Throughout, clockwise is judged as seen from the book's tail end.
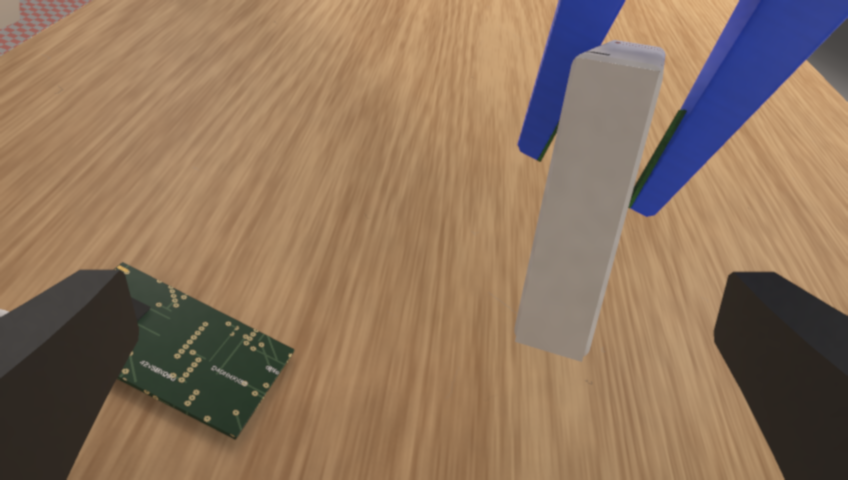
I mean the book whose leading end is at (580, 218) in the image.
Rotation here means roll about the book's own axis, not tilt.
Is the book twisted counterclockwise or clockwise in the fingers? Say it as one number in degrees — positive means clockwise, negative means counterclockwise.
17.5
